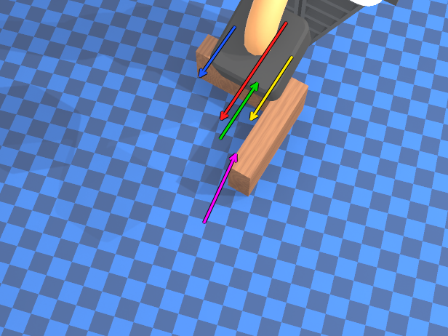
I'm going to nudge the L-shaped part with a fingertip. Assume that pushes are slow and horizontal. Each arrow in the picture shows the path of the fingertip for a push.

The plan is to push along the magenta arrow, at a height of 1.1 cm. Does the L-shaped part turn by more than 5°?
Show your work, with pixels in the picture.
The push goes from (204, 222) to (235, 154).
In the picture, it goes mostly up.
The center of mass is at (255, 108).
The push's line passes through the center of mass.
Pushing up, through the center of mass, slides it with almost no turn.
Answer: No
